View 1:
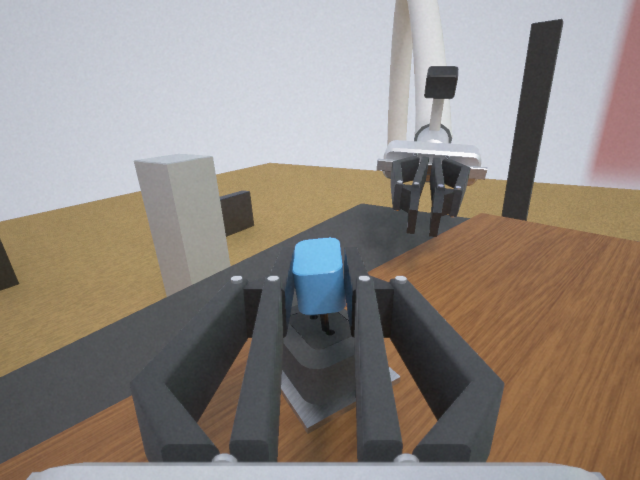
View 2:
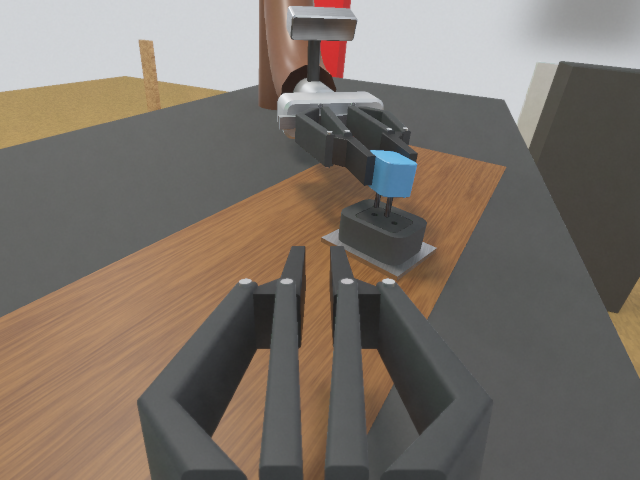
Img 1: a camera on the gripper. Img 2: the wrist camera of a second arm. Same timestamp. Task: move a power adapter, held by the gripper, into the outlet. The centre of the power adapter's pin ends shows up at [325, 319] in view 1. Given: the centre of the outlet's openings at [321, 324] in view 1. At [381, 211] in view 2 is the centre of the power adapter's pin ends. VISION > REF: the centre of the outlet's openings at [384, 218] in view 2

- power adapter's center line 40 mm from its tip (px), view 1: [317, 260]
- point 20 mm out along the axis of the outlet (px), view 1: [320, 295]
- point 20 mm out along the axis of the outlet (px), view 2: [388, 195]
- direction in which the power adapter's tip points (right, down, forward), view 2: [-0.12, 0.90, 0.42]
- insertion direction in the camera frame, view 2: [-0.08, 0.86, 0.50]
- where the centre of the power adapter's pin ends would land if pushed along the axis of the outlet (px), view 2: [380, 217]
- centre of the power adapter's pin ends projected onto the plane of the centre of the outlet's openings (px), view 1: [325, 326]

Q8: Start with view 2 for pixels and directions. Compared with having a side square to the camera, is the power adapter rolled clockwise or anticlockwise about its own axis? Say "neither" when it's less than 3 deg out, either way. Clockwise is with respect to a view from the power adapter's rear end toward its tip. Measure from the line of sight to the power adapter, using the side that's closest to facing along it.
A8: anticlockwise

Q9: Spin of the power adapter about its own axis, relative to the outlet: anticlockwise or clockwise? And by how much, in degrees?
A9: clockwise, 31 deg

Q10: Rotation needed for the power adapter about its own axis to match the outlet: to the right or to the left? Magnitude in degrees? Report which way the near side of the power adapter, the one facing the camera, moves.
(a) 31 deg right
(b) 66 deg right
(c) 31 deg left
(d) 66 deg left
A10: a

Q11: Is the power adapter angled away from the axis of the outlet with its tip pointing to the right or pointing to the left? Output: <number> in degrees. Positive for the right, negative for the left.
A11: -1

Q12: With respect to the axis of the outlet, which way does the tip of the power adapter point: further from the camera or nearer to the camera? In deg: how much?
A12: nearer, 5 deg

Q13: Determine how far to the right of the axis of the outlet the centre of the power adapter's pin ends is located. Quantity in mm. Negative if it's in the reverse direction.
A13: -3.3

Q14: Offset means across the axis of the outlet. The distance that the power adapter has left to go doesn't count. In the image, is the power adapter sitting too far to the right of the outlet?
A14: No
